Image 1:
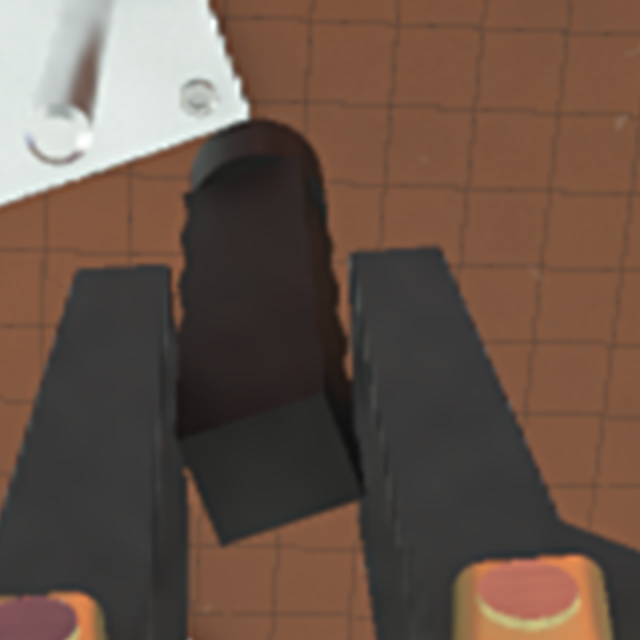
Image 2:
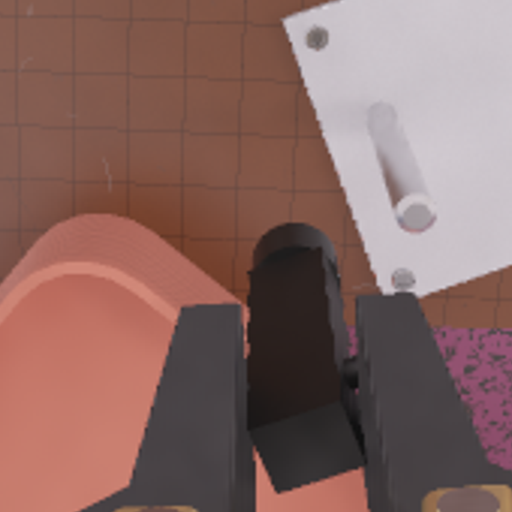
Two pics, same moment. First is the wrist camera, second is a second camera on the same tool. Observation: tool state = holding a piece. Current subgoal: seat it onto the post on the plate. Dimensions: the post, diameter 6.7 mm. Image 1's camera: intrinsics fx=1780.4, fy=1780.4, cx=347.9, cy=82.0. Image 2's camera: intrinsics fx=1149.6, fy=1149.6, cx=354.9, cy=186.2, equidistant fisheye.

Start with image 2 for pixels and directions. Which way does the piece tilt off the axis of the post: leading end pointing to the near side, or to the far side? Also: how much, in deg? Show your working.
If it were straight, the piece would be seen about 22° from end-on
It's seen about 22° from end-on
Its rear end leans 22 - 22 = 0°
=> 0 degrees
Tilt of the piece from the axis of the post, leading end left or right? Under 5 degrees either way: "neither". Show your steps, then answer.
Leading end at (294, 261)
50 mm back along its center line: (307, 441)
If it were straight, that would be at (305, 441)
The difference has a component of 1.4 px right
At about 9.59 px/mm, that's 1.4 / 9.59 = 0.1 mm
Its rear end leans asin(0.1 / 50) = 0° that way
=> neither
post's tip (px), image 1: (56, 138)
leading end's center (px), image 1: (256, 179)
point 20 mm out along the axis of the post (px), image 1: (37, 215)
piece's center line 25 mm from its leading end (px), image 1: (262, 295)
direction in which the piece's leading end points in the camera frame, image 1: [-0.07, -0.31, 0.95]
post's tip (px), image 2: (417, 216)
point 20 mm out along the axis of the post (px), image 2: (434, 264)
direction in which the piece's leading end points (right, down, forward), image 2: [-0.08, -0.31, 0.95]
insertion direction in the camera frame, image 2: [-0.07, -0.31, 0.95]
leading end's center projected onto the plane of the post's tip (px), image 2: (292, 225)
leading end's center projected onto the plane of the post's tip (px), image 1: (253, 124)
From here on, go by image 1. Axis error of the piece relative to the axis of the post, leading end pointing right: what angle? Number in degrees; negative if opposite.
0
